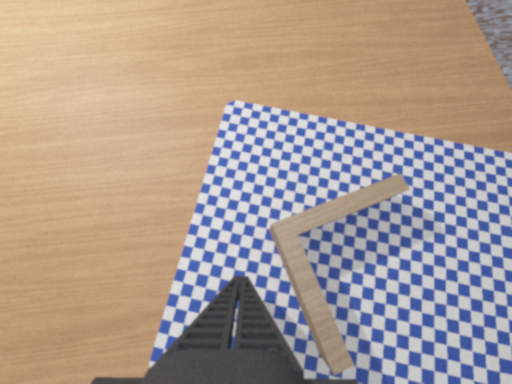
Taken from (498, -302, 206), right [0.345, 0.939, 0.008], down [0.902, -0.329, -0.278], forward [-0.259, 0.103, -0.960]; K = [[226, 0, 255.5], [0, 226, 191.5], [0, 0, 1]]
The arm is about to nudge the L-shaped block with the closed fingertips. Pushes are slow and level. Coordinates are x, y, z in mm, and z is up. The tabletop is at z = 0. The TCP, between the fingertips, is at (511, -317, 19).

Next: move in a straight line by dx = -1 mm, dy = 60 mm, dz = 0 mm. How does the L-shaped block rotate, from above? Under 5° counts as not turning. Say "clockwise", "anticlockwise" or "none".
none

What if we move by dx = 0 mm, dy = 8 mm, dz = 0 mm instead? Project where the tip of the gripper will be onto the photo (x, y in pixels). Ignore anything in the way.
(250, 276)

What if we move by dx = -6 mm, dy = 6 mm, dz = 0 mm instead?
(246, 270)
